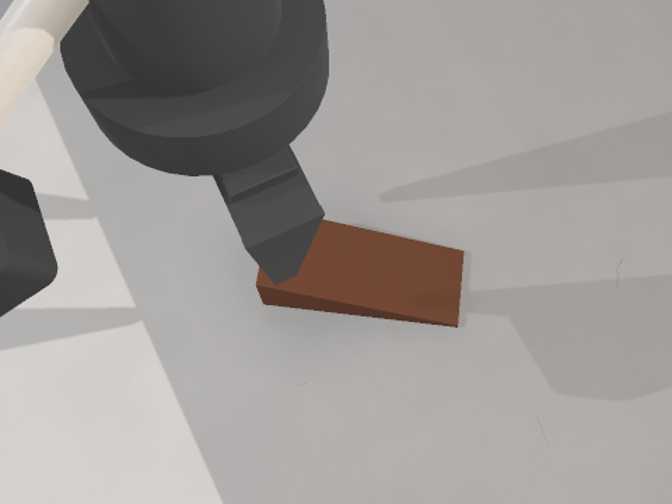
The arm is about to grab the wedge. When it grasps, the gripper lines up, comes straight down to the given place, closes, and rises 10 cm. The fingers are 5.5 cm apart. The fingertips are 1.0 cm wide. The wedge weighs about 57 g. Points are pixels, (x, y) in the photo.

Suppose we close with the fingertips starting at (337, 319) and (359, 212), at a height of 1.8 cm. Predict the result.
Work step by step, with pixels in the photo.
Way in: clear.
The fingers overlap it by 0.3 cm from their tips.
Width at the pads: 3.9 cm
Once gripped, the pads press on it about 5° from head-on.
Weight: about 57 g
Center of mass: (338, 268), 0.5 cm horizontally from the middle of where it's gripped
The pads can hold that.
Answer: It's held firmly, and lifts cleanly.
